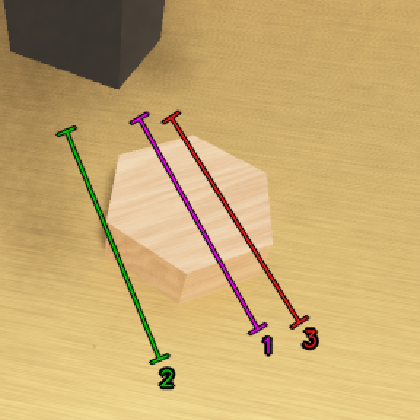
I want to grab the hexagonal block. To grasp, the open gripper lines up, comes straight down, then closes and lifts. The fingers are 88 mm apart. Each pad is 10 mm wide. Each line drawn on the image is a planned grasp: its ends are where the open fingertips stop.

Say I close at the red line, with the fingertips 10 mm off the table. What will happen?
It's held firmly, and lifts cleanly.
